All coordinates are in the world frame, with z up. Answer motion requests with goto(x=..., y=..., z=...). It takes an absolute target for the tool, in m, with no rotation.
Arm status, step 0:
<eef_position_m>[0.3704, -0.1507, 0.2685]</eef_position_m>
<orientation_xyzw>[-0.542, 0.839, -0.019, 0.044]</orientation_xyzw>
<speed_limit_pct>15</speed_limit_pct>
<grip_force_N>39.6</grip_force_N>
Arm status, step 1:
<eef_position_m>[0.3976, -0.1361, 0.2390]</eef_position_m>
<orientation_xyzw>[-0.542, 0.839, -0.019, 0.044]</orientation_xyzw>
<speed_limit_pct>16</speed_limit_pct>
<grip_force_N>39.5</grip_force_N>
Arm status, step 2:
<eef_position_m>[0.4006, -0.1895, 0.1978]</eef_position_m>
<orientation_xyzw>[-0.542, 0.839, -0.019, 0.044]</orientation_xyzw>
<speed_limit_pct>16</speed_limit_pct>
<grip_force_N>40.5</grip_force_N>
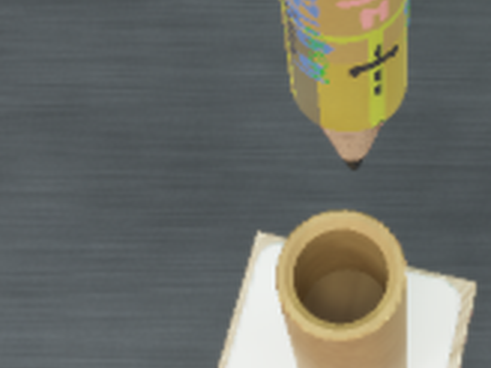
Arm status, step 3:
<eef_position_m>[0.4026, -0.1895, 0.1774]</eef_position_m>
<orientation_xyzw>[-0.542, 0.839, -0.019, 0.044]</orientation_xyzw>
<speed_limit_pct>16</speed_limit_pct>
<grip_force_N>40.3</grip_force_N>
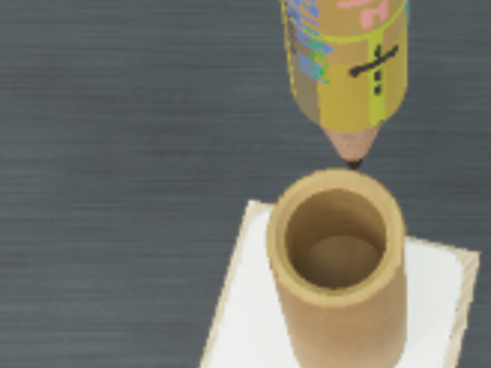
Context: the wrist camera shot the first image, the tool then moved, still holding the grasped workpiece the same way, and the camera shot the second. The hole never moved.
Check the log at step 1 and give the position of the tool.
[0.3976, -0.1361, 0.2390]
